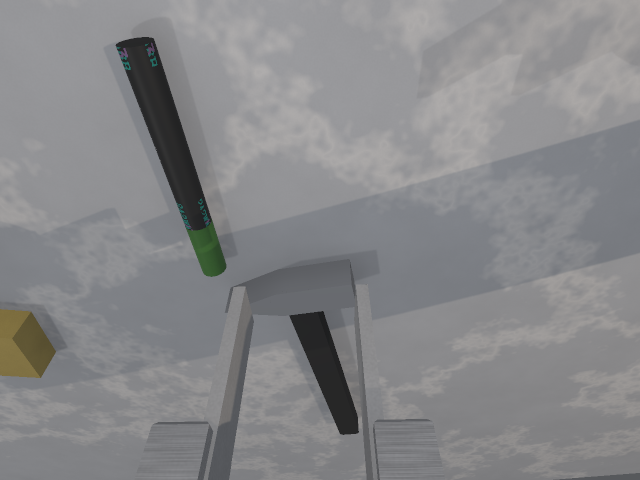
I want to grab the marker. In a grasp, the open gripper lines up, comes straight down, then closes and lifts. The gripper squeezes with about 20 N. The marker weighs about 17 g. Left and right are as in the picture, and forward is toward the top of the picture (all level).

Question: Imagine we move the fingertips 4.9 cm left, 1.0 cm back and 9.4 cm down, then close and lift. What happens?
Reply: A finger hits the marker on the way in.

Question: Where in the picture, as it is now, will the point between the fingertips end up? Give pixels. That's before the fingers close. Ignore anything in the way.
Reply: (221, 182)

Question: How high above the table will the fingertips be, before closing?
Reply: 0.6 cm

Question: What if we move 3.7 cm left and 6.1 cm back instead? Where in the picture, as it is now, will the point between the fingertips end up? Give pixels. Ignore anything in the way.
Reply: (227, 386)
